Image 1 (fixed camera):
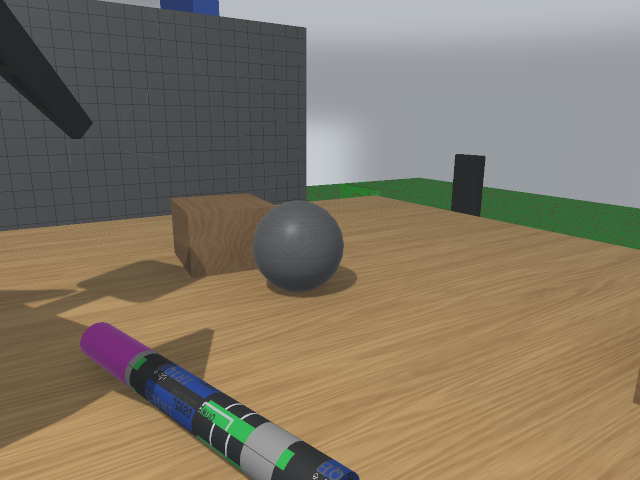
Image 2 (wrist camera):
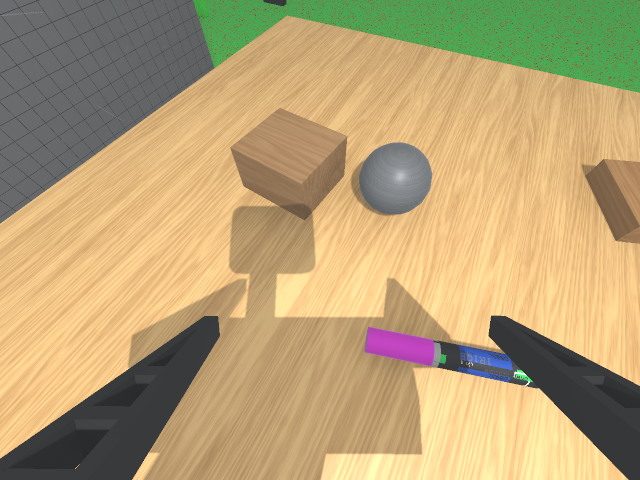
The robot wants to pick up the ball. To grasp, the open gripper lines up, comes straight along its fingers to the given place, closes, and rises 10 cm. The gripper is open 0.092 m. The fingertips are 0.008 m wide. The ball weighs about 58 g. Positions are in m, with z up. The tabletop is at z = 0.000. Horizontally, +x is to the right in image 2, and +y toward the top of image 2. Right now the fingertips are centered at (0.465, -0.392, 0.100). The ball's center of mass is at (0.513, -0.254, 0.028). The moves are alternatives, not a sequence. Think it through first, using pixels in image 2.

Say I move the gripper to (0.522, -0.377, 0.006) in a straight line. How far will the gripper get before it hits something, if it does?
Path of the gripper's tip: (353, 326) to (426, 342)
Height above the table: 0.100 m to 0.006 m
After 0.105 m, a finger hits the marker at (505, 356).
Answer: About 0.105 m

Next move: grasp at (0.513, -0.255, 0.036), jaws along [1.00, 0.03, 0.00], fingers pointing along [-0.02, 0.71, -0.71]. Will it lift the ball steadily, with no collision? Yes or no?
Open fingertips: (338, 174) and (454, 171)
Their height above the table: 0.036 m
Way in: clear.
The fingers overlap it by 0.023 m from their tips.
Width at the pads: 0.055 m
Once gripped, the pads press on it about 10° from head-on.
Weight: about 58 g
Center of mass: (394, 179)
The pads can hold that.
Answer: Yes

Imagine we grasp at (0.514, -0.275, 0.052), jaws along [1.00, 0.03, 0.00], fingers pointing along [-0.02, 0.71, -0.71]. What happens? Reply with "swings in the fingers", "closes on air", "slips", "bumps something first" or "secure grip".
Open fingertips: (341, 178) and (472, 175)
Their height above the table: 0.052 m
Way in: clear.
Between the pads: nothing. They close 0.003 m short of it.
Answer: closes on air

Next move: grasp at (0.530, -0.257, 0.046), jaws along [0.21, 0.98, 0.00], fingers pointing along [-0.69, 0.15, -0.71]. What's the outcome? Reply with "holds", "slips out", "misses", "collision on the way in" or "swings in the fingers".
Open fingertips: (420, 211) and (423, 126)
Their height above the table: 0.046 m
Way in: clear.
The fingers overlap it by 0.004 m from their tips.
They meet a corner or a slope.
That's too steep for friction to hold.
Answer: slips out

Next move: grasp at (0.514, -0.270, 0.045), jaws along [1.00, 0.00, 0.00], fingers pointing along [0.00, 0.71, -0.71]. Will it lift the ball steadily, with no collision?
Open fingertips: (341, 179) and (467, 178)
Their height above the table: 0.045 m
Way in: clear.
The fingers overlap it by 0.006 m from their tips.
They meet a corner or a slope.
That's too steep for friction to hold.
Answer: No.
